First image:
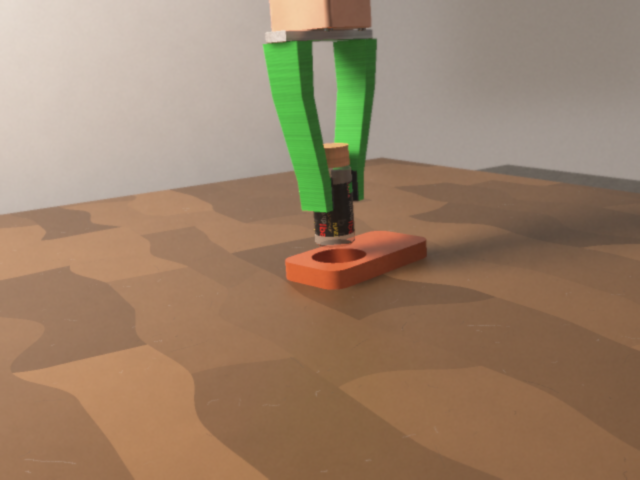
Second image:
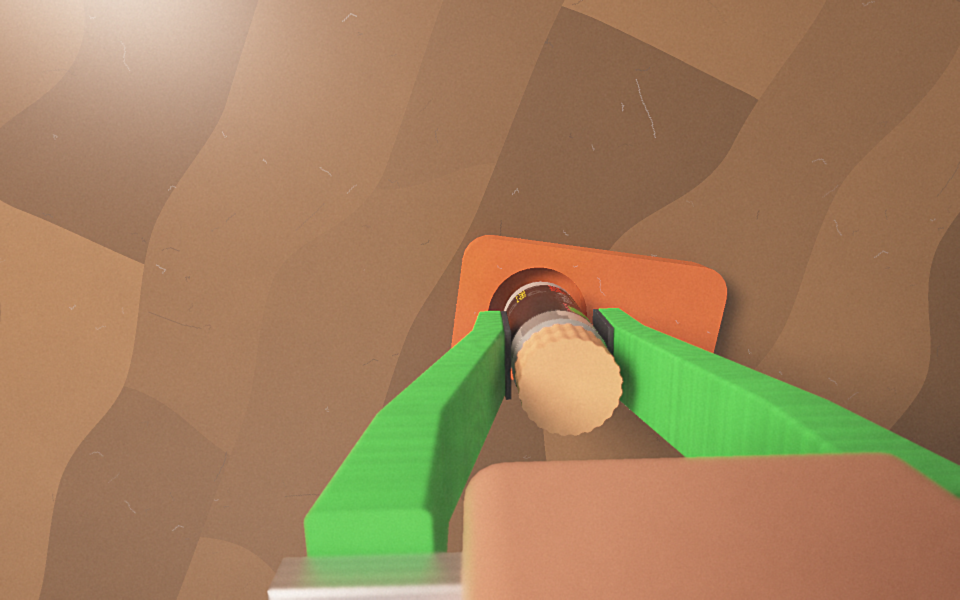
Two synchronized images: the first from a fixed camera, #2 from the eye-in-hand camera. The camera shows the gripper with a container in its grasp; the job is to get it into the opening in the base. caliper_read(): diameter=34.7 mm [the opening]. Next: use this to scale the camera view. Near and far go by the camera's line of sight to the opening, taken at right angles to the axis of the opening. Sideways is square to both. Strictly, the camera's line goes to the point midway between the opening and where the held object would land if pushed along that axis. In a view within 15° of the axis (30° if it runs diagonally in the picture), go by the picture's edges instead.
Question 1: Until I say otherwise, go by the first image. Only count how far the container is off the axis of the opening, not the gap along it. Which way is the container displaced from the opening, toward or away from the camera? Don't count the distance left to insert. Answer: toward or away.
away
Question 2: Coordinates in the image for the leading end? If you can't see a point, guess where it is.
x=335, y=243
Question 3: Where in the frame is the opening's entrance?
x=338, y=255
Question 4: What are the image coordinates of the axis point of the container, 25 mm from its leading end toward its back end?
x=332, y=204
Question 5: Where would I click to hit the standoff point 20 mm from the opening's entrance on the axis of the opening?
x=336, y=224
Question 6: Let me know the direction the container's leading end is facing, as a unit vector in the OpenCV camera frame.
[0.07, 0.97, 0.24]
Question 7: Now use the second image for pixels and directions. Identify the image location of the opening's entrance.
x=537, y=316
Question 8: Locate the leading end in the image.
x=539, y=316
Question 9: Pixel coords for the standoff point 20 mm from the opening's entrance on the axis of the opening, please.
x=544, y=333
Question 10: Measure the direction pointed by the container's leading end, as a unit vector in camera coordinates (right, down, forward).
[-0.01, -0.22, 0.98]
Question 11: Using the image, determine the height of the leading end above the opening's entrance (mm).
7.7
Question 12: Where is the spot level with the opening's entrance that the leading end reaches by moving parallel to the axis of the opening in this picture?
x=537, y=310
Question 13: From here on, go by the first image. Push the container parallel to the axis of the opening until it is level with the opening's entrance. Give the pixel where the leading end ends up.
x=336, y=255
